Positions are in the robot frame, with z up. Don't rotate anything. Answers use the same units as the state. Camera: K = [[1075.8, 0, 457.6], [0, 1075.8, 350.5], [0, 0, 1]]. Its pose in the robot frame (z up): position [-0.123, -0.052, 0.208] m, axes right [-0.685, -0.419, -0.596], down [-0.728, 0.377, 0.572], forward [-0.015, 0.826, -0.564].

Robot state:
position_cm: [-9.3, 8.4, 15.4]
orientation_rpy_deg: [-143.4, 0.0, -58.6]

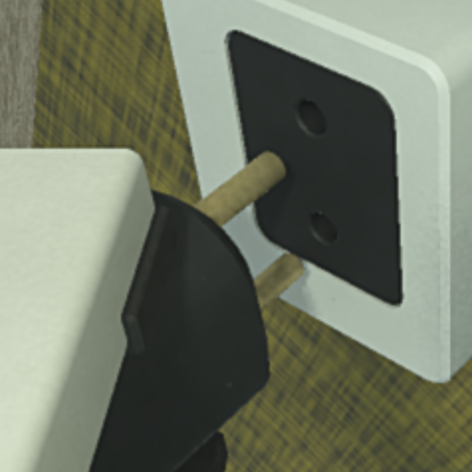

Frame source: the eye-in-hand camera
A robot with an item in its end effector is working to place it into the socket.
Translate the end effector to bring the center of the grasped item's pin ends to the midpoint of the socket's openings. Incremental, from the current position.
[0.0, -0.9, -0.2]

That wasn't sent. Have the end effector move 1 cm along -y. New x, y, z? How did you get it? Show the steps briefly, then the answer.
Now at [-9.3, 8.4, 15.4]
Move by [0.0, -1.0, 0.0]
x: -9.3 + 0.0 = -9.3
y: 8.4 - 1.0 = 7.4
z: 15.4 + 0.0 = 15.4
Answer: [-9.3, 7.4, 15.4]

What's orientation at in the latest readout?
[-143.4, 0.0, -58.6]
